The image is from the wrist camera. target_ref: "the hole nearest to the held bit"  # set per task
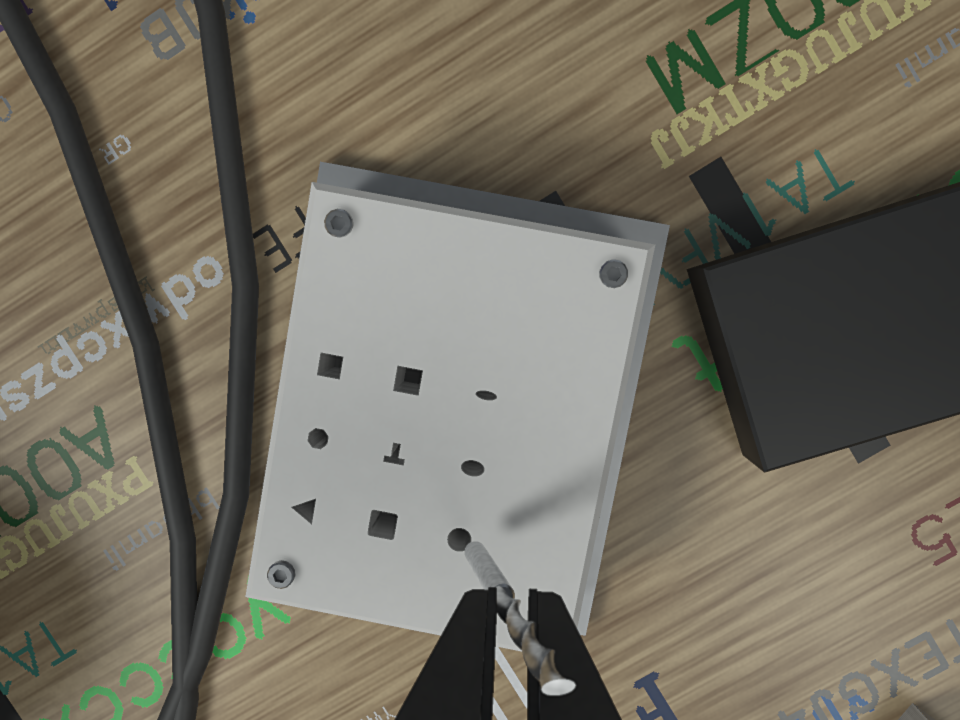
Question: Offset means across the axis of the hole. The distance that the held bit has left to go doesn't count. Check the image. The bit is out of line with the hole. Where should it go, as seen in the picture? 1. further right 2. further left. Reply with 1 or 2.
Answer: 2
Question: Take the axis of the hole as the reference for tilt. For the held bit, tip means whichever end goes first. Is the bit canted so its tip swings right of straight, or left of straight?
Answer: Left
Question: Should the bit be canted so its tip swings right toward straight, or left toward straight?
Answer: Right
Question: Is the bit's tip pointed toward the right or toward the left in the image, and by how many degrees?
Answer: Toward the left, 11°
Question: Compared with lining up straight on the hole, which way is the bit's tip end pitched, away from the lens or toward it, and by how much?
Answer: Away from the lens, 6°
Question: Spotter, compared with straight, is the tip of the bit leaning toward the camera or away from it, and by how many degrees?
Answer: Away from the camera, 6°
